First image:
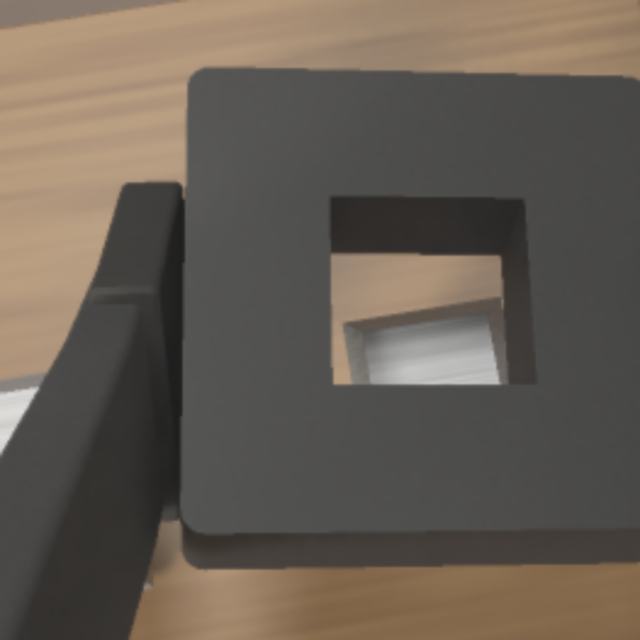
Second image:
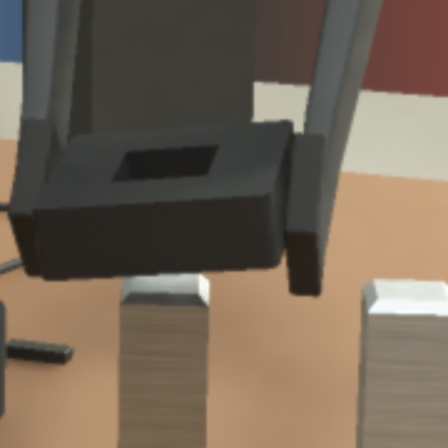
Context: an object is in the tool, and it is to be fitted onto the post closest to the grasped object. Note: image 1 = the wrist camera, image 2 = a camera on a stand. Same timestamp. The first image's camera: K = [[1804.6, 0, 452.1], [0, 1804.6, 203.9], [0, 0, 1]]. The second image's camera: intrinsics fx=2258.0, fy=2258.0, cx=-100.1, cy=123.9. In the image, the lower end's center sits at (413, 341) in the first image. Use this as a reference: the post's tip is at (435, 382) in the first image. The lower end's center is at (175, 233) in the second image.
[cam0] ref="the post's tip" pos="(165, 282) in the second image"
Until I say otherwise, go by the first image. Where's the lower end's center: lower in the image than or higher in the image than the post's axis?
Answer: higher

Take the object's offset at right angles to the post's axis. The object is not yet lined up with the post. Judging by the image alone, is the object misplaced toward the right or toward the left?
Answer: Toward the left

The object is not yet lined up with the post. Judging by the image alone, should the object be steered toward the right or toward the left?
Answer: Toward the right

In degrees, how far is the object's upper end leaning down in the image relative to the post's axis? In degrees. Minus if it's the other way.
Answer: -5

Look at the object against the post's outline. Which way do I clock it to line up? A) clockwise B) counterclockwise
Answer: B

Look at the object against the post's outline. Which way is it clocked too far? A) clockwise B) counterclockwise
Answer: A

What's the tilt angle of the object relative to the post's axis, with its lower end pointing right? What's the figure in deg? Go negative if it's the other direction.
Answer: -7

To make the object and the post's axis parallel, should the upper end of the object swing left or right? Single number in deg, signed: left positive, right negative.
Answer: +7

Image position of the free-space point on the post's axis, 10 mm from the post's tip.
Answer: (434, 361)

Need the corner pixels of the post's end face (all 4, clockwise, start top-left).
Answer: (362, 332), (486, 311), (509, 434), (382, 455)

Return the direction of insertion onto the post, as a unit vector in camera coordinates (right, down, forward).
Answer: [-0.01, 0.31, 0.95]

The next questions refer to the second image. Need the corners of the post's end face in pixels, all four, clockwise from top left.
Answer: (132, 272), (199, 274), (199, 293), (130, 291)

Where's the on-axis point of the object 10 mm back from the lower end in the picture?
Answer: (168, 185)

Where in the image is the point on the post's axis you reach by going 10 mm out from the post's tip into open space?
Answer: (166, 234)

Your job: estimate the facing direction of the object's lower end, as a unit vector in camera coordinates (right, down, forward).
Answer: [0.16, 0.95, 0.27]

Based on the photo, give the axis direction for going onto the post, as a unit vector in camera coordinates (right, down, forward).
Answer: [0.01, 0.97, 0.22]

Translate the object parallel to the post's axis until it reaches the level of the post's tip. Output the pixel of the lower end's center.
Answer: (174, 286)

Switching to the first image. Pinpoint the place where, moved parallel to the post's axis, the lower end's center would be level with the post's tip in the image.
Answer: (415, 365)
